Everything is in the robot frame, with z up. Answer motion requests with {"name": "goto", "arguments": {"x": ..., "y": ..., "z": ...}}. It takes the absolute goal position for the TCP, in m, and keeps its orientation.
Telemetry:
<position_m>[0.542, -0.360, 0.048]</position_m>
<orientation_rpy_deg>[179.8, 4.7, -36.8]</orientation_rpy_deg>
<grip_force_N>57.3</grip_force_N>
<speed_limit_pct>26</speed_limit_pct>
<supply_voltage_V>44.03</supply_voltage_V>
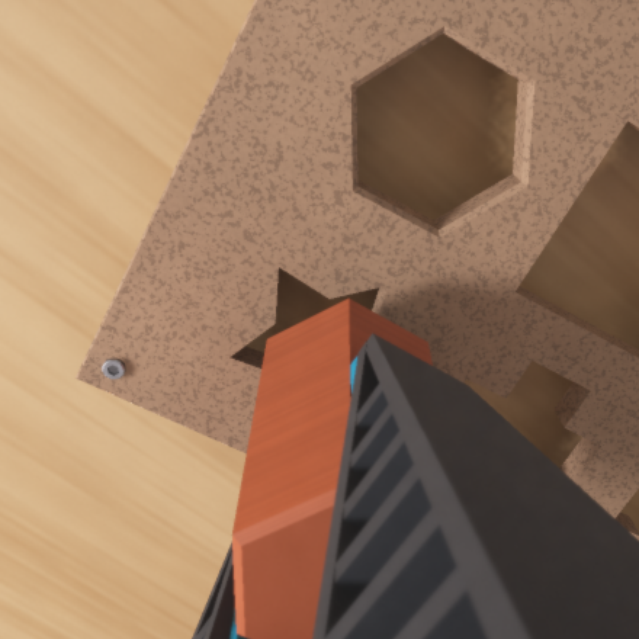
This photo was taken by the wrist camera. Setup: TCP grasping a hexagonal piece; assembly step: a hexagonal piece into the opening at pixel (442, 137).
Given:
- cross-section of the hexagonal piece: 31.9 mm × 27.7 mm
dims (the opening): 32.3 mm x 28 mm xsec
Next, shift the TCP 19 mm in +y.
{"name": "goto", "arguments": {"x": 0.542, "y": -0.341, "z": 0.048}}
